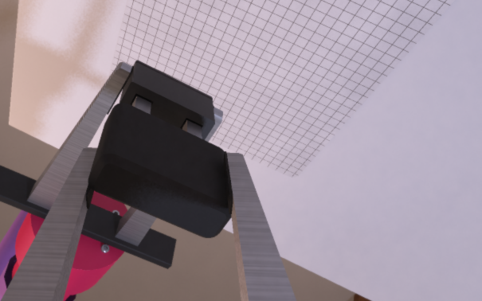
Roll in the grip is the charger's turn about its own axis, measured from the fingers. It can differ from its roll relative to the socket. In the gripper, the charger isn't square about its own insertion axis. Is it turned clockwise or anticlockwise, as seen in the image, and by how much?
clockwise, 26°

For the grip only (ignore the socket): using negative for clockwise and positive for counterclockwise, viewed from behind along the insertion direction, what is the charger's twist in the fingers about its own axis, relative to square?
-26°

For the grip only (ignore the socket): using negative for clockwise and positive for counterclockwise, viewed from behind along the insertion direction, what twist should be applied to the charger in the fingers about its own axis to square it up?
26°
